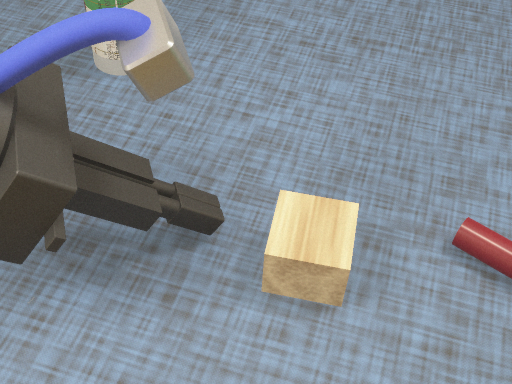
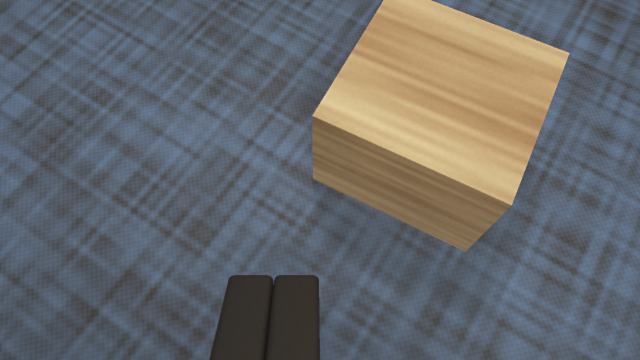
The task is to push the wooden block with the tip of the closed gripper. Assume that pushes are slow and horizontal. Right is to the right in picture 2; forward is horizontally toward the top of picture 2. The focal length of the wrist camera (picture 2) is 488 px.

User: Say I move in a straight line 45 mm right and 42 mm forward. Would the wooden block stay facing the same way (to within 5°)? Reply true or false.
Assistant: false
